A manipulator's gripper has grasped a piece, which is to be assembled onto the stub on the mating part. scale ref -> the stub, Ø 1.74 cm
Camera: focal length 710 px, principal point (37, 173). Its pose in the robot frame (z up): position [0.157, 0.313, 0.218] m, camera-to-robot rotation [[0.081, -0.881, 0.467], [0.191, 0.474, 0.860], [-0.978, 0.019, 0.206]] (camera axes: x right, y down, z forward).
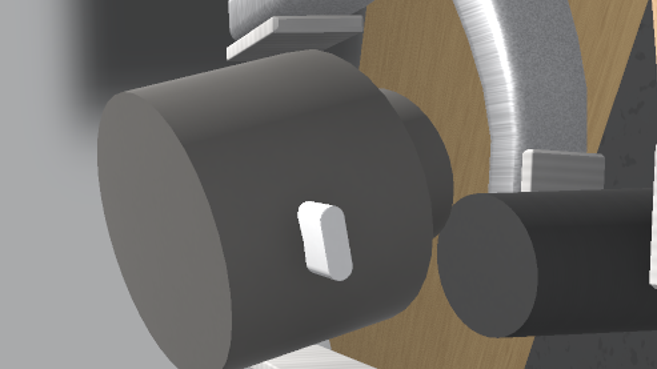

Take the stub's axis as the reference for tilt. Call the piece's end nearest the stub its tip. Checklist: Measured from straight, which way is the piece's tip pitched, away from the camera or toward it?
The tip is pitched 7° away from the camera.
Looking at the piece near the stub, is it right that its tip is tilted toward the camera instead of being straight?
No
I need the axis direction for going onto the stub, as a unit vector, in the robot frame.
[0.14, 0.24, -0.96]
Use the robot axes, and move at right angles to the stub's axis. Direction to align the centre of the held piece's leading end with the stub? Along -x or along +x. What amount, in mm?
-x, 15.5 mm
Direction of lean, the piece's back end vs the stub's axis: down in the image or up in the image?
Down
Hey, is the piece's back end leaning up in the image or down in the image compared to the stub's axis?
Down
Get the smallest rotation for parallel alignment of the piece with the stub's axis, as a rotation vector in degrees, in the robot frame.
[-2, 15, 3]
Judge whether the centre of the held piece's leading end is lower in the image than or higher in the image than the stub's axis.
Higher
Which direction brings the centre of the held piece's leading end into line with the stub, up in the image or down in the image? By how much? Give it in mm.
Down, 12.9 mm
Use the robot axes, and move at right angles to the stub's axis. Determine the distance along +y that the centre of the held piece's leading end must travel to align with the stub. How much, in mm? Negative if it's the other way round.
-3.2
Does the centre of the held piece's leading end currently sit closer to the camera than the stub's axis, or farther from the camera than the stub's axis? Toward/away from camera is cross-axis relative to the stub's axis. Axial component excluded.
Farther
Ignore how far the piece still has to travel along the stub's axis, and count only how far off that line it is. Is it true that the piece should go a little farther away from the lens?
No
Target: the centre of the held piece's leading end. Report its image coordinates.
(389, 167)
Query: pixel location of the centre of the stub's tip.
(482, 264)
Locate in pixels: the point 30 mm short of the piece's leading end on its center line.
(191, 224)
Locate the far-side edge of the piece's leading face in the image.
(340, 175)
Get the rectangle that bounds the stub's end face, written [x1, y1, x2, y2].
[437, 193, 537, 337]
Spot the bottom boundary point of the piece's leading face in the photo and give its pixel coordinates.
(411, 245)
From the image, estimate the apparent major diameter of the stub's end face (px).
146 px
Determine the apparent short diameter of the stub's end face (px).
98 px
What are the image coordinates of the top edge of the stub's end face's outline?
(476, 193)
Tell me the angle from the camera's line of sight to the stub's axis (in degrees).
54°
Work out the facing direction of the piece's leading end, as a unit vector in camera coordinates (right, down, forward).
[0.95, -0.24, 0.22]
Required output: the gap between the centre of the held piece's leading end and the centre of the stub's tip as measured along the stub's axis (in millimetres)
5.1 mm
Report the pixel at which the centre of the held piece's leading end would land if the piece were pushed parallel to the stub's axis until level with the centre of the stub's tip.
(425, 166)
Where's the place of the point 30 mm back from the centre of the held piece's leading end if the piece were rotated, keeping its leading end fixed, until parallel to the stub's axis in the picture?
(172, 173)
